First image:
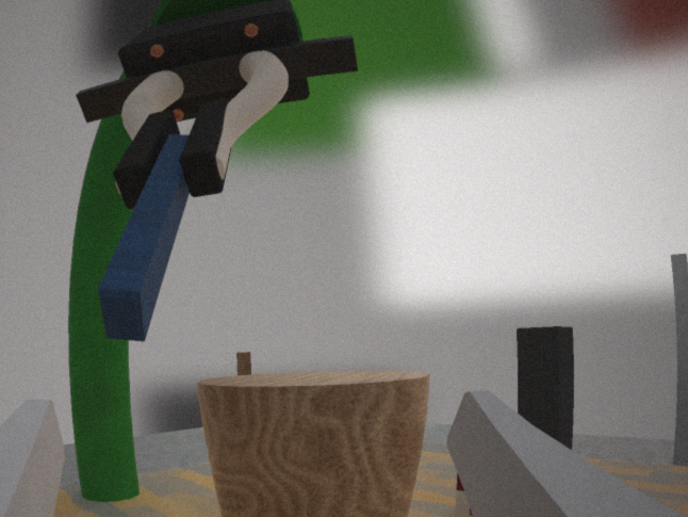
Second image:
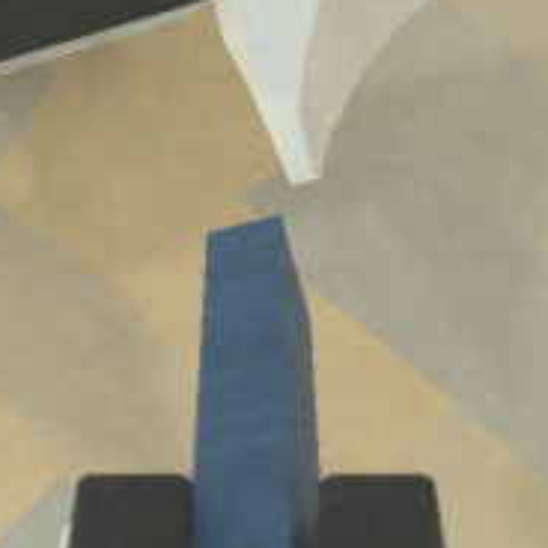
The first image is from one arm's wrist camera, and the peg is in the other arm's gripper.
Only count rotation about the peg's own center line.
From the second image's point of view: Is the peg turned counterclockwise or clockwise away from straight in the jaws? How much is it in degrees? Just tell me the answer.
Counterclockwise, 15 deg

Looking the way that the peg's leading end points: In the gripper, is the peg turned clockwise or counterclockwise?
Counterclockwise
